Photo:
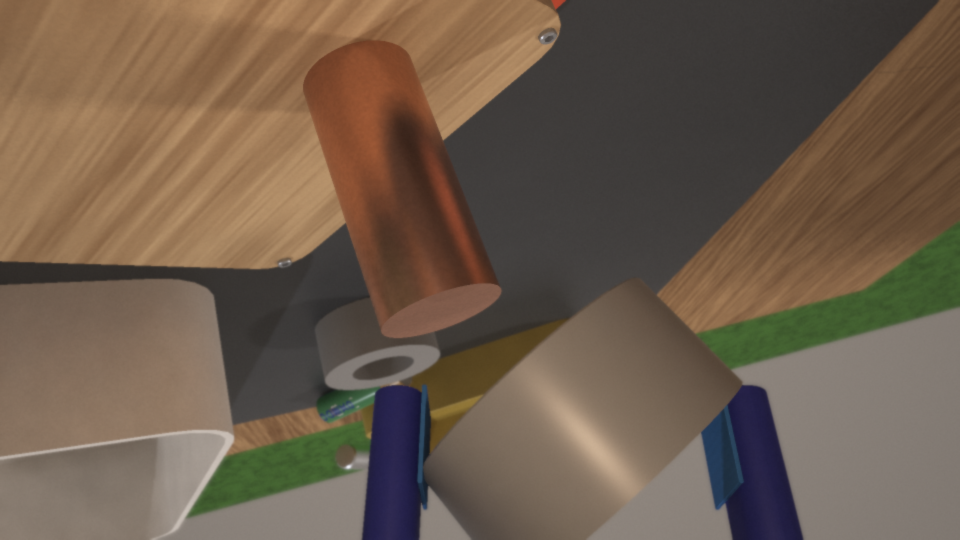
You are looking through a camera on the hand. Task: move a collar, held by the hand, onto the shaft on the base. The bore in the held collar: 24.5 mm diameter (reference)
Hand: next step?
Swing the collar's rear end 21° left, pivoting on its leading end. Move the collar 10.3 mm left and 7.6 mm away from the camera. Then push it straight on.
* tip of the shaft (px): (442, 311)
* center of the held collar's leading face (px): (532, 377)
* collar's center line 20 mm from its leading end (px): (621, 477)
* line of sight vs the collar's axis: 83°
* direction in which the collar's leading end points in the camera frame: [-0.65, -0.71, 0.28]
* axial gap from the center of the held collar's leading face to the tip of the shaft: 17.5 mm
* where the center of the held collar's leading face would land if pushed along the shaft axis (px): (494, 278)
